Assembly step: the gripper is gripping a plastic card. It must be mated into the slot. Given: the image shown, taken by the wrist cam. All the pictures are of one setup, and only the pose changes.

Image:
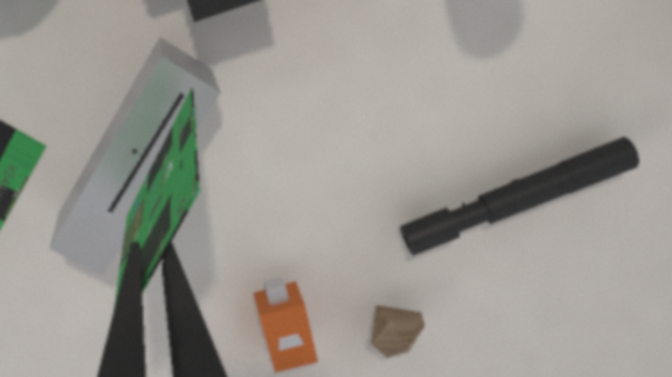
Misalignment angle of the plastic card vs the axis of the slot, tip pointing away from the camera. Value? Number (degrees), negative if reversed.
-1.4
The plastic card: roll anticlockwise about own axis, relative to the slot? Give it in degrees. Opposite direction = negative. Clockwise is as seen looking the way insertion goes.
5.6
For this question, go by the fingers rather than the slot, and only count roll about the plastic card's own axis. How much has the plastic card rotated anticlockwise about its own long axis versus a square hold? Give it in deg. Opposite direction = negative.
-24.9

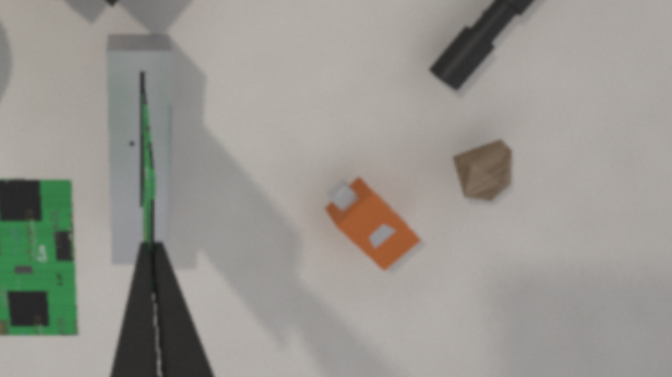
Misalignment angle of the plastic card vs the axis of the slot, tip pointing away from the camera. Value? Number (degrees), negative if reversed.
0.0
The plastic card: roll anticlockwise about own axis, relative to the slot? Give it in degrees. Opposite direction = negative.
0.0
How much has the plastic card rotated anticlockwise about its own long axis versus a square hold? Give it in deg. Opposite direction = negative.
0.0
